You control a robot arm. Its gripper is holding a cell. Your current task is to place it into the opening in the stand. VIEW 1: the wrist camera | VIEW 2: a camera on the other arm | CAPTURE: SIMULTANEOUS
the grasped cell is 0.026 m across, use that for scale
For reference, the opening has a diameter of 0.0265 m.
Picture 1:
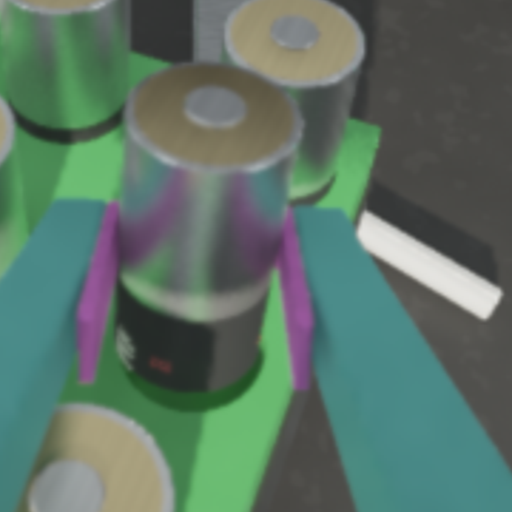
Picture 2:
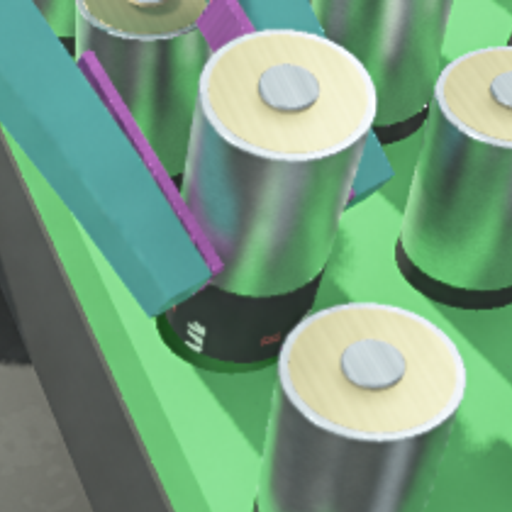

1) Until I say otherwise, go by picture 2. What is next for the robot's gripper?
Swing the cell's back end 4° left and 7° to the far side, pivoting on its tip. Shift the cell 1.0 mm left and 0.5 mm to the near side. Then slide it straight in.
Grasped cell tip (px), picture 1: [187, 333]
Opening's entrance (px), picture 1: [192, 345]
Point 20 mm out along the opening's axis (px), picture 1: [198, 280]
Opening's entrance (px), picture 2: [228, 318]
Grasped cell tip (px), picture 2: [236, 304]
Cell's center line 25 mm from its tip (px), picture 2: [259, 208]
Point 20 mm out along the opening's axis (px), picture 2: [238, 234]
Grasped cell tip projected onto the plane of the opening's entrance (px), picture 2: [234, 316]
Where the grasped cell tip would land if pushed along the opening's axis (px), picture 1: [186, 343]
